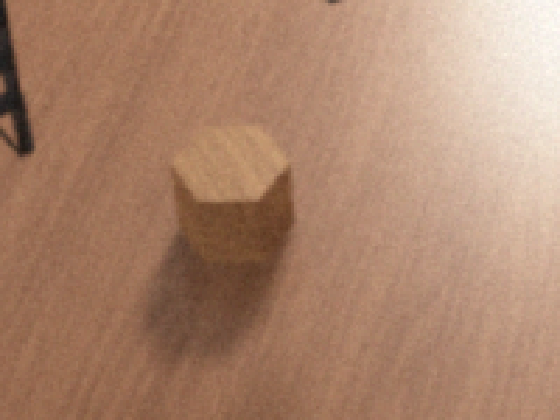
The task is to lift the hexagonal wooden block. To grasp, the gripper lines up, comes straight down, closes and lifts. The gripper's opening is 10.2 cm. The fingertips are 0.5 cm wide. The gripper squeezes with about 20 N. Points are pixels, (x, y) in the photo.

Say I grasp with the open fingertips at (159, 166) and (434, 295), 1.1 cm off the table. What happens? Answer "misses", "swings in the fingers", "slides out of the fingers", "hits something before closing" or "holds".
holds
